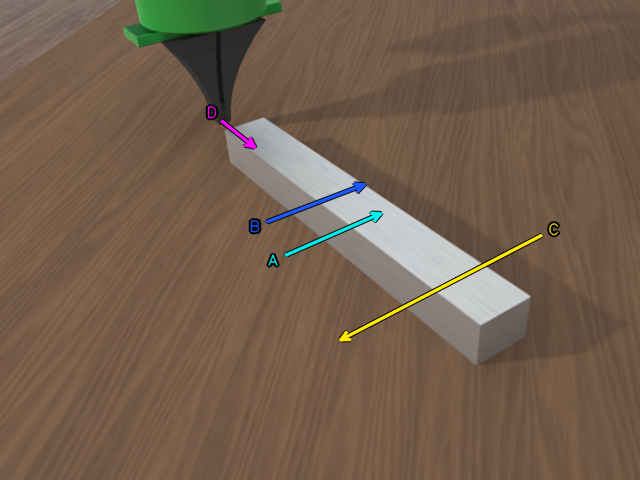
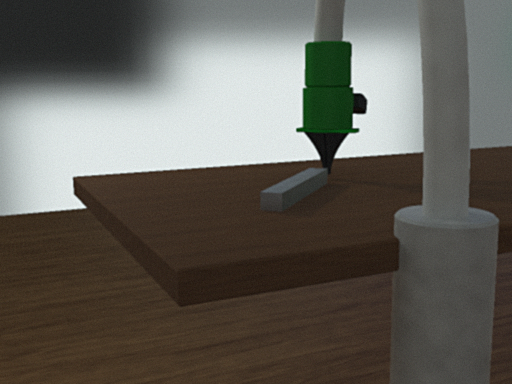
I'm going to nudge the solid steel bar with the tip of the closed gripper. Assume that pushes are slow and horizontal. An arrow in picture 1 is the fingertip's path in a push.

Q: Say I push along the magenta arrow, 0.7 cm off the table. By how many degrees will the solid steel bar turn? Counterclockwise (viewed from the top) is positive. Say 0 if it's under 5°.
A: 0

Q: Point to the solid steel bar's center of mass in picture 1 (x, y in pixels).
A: (346, 214)
